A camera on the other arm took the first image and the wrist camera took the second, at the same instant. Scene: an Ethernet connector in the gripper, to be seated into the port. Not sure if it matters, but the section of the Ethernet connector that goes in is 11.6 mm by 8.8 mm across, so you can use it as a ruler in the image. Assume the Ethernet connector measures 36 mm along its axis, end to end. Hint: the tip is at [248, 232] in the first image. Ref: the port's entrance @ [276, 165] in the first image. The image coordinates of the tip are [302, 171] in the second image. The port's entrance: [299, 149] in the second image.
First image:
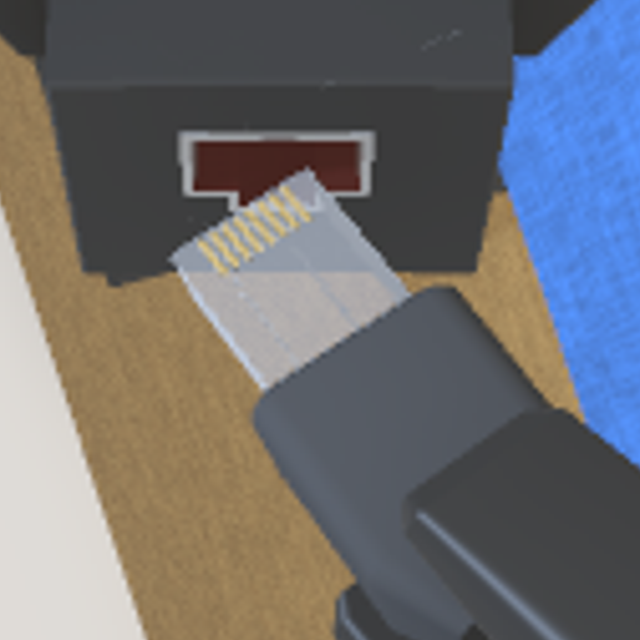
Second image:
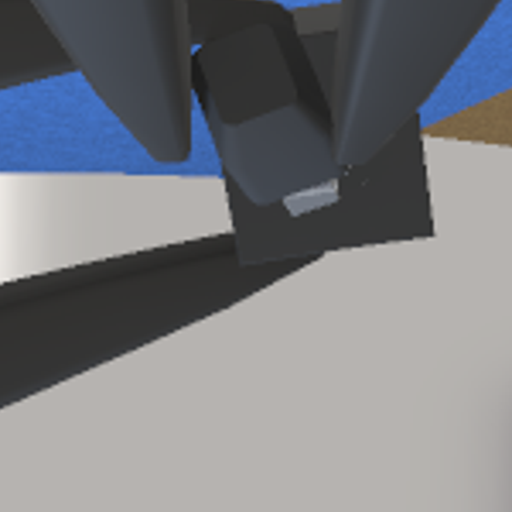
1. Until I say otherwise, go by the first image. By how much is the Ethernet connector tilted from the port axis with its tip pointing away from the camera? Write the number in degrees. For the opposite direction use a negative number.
8

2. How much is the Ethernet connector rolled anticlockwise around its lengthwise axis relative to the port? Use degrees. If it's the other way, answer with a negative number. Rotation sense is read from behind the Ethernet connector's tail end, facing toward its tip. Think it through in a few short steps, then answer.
Across its tip, its midline runs from [180, 276] to [315, 189]
Matched to the port, that would run from [178, 267] to [317, 198]
So it's rolled about 12° anticlockwise
Answer: 12
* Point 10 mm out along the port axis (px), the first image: [276, 281]
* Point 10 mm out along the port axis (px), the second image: [301, 163]
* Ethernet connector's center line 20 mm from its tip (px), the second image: [274, 122]
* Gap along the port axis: 5.9 mm
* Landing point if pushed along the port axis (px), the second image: [301, 163]
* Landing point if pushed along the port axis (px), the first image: [248, 165]

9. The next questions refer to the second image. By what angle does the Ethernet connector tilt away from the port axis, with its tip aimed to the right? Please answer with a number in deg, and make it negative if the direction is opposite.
11

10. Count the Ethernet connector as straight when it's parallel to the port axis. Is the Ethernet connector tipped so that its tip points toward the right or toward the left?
Its tip points toward the right.
